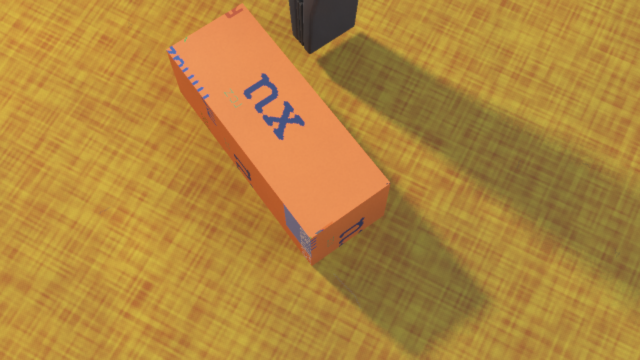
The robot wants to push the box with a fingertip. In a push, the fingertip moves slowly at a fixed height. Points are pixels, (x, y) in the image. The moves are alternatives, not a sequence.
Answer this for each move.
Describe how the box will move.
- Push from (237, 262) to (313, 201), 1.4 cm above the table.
It slides, and turns counterclockwise by about 25° (seen from above).
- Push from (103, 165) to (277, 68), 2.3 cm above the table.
It slides, and turns clockwise by about 45° (seen from above).
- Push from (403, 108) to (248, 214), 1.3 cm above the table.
It slides, and turns clockwise by about 55° (seen from above).
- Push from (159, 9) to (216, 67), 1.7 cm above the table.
It slides along with almost no turn.
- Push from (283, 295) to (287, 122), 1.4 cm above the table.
It slides, and turns counterclockwise by about 35° (seen from above).
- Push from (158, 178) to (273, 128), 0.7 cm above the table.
It slides, and turns clockwise by about 15° (seen from above).
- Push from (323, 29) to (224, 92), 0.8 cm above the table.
It slides, and turns counterclockwise by about 35° (seen from above).
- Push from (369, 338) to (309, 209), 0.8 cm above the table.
It slides along with almost no turn.
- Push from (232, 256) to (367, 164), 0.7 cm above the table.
It slides, and turns counterclockwise by about 50° (seen from above).
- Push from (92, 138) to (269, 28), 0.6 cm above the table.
It slides, and turns clockwise by about 45° (seen from above).
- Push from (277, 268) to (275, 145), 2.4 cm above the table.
It slides, and turns counterclockwise by about 20° (seen from above).
